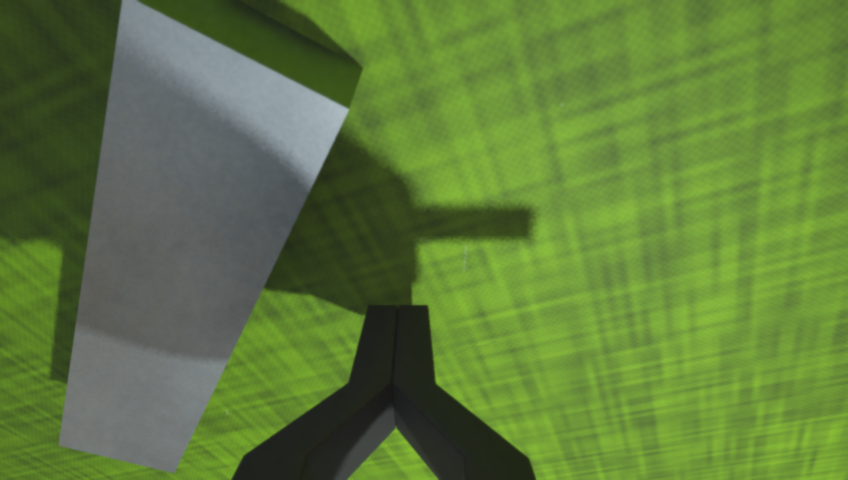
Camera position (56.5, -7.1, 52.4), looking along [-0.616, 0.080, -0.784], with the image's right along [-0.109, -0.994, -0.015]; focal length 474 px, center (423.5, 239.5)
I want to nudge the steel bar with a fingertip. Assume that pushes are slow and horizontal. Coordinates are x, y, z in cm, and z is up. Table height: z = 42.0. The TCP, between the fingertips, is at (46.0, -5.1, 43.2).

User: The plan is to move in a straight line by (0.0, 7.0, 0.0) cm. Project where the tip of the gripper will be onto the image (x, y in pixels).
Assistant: (173, 345)

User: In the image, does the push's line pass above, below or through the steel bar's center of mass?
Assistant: Below it

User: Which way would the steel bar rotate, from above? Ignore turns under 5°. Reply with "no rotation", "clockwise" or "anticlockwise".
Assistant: clockwise

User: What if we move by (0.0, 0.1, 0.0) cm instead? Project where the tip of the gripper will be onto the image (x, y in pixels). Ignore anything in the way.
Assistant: (396, 330)

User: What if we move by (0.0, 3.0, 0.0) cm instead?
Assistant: (298, 336)
